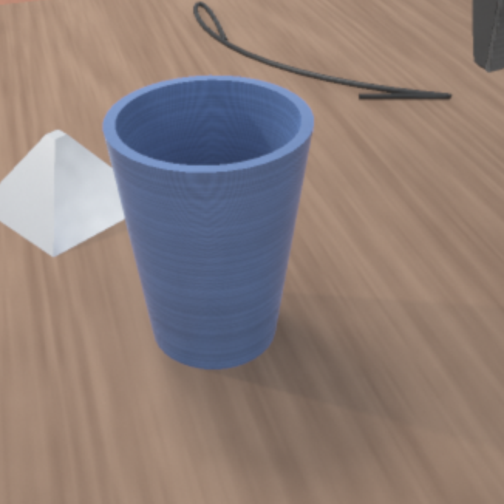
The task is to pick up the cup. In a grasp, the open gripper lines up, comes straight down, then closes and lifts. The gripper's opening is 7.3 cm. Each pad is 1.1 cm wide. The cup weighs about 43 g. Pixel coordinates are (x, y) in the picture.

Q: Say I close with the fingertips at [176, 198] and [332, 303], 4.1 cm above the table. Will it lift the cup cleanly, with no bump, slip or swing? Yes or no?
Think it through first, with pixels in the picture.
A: Way in: a finger hits the cup at [176, 84].
Answer: No
